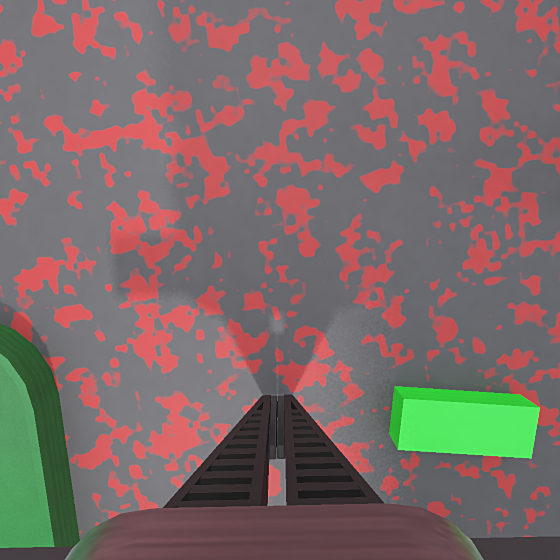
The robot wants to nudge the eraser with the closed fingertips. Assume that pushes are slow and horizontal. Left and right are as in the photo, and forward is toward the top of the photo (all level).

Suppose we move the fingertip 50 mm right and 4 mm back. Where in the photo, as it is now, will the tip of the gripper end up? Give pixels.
(405, 411)

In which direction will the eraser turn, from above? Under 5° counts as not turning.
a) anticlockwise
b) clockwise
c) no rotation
c

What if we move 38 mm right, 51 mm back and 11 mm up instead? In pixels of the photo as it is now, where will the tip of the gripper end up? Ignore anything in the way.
(377, 543)

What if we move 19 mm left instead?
(229, 401)
